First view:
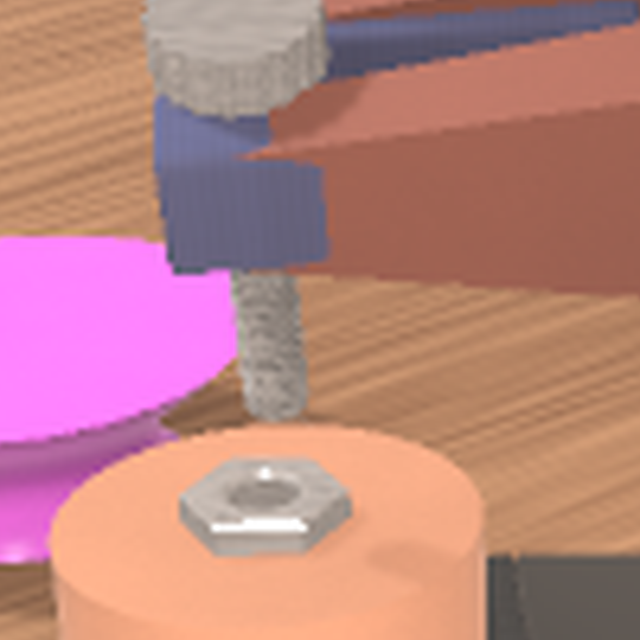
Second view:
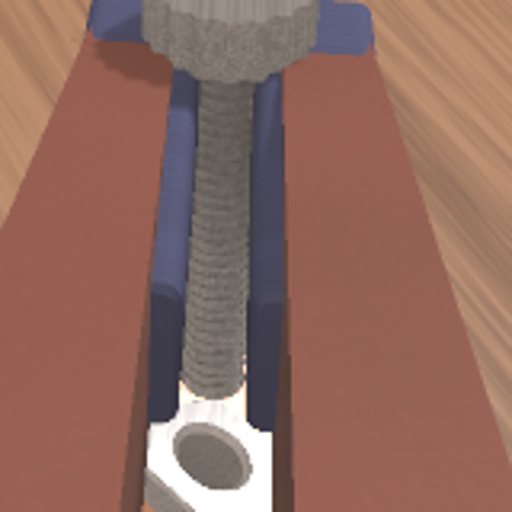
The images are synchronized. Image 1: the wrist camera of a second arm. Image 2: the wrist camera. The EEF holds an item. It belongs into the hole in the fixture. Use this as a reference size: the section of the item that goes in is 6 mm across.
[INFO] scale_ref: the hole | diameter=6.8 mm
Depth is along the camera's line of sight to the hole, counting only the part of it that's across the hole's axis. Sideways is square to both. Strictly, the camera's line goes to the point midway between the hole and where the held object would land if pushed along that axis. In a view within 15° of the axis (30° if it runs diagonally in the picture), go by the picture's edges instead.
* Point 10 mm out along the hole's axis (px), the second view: (249, 382)
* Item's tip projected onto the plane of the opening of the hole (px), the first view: (285, 506)
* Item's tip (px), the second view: (212, 379)
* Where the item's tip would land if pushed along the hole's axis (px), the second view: (173, 460)
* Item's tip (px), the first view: (277, 400)
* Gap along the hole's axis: 10.8 mm

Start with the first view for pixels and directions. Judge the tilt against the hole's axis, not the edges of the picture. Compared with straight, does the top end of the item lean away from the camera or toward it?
toward

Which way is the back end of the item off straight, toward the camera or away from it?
Toward the camera, by 18°.
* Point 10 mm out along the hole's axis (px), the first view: (255, 392)

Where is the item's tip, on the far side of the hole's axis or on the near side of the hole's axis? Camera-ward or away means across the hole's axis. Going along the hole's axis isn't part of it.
Near side

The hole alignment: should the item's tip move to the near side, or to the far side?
Far side
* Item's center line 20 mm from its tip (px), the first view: (257, 226)
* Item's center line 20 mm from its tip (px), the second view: (221, 199)
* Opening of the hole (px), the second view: (212, 456)

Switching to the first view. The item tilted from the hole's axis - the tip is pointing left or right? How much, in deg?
1° right
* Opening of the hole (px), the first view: (263, 489)
